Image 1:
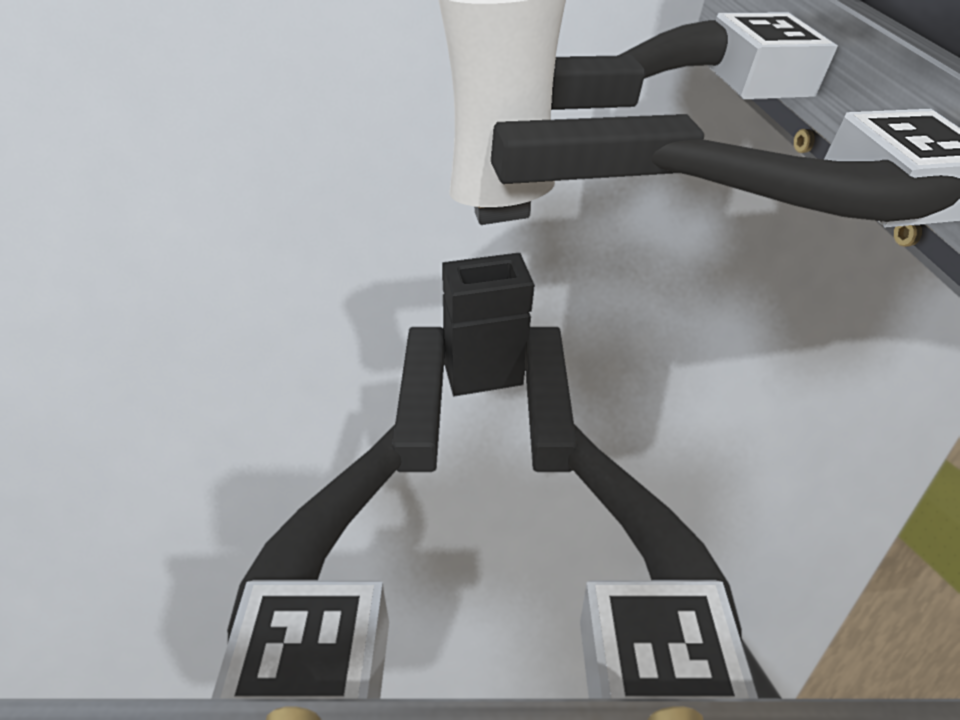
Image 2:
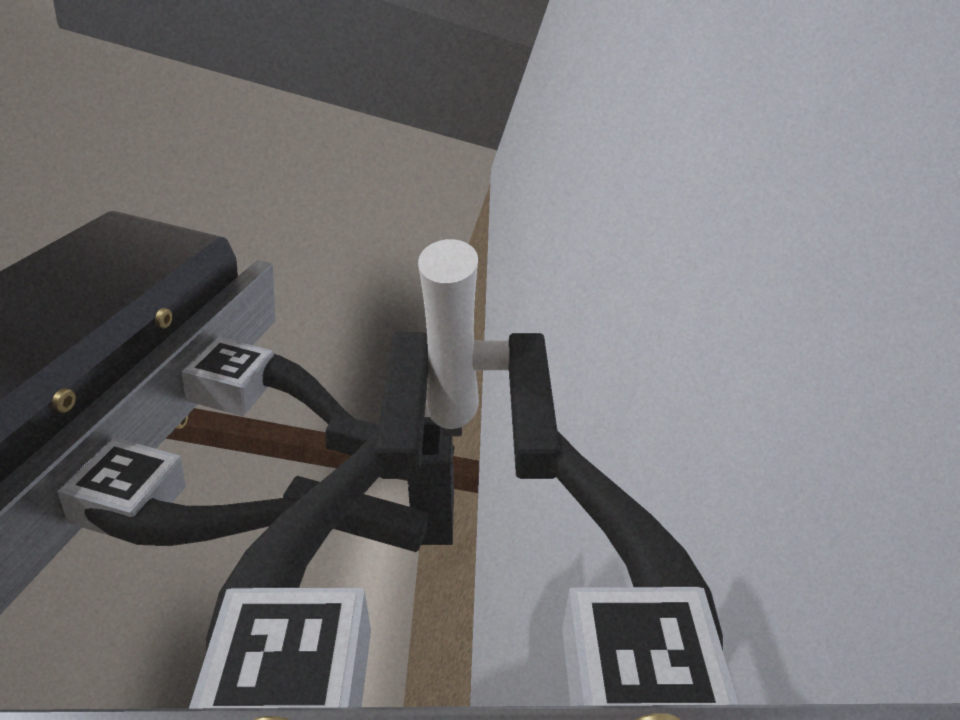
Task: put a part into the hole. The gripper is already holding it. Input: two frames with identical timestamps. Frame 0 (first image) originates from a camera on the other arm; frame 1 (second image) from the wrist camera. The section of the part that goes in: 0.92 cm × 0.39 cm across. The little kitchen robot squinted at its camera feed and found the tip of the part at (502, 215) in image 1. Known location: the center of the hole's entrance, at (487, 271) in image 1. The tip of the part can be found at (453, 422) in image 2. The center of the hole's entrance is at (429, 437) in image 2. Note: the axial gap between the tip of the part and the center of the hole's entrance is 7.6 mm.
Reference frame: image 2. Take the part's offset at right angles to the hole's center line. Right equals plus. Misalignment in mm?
5 mm

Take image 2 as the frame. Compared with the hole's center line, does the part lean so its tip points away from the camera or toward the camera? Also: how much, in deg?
toward, 2.9°

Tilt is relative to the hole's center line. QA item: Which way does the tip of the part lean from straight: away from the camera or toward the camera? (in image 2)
The tip leans 2.9° toward the camera.

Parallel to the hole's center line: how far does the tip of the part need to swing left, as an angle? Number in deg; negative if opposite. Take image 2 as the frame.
0.3

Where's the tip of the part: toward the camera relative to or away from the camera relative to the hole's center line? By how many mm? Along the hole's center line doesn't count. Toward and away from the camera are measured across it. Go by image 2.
toward, 4 mm

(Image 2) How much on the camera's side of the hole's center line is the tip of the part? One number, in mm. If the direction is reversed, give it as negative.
4

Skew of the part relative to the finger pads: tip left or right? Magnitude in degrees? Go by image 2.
right, 1.0°
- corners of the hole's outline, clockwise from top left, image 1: (458, 267), (510, 260), (517, 275), (463, 283)
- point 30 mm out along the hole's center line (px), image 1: (495, 106)
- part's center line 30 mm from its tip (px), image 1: (503, 36)
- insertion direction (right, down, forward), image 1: [-0.03, 0.69, 0.73]
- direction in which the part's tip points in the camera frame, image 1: [0.01, 0.67, 0.74]
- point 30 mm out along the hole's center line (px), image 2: (423, 320)
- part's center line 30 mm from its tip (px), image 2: (449, 292)
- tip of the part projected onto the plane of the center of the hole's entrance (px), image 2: (454, 449)
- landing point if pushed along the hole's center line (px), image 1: (500, 250)

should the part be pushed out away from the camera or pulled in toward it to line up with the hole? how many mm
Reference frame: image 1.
pulled in toward the camera, 6 mm

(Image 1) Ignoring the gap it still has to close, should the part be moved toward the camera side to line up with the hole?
Yes

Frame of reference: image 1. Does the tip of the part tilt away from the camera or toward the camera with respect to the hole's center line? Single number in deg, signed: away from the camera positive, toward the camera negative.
1.3
